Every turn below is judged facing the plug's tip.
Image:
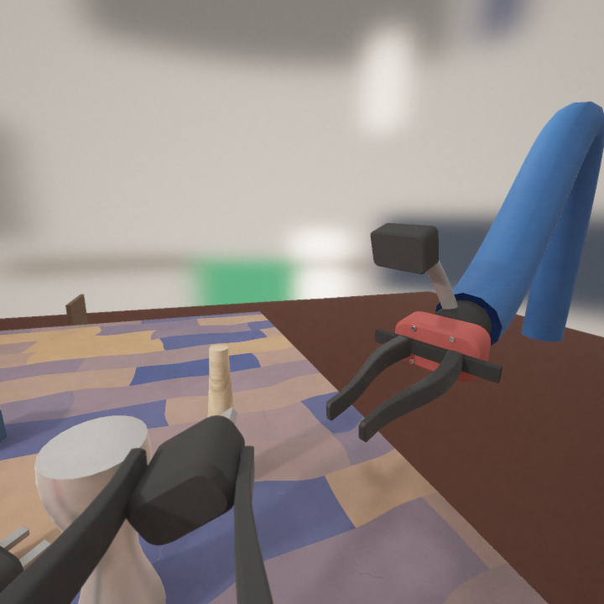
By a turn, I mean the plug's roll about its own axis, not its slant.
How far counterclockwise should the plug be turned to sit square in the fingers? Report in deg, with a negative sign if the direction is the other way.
32
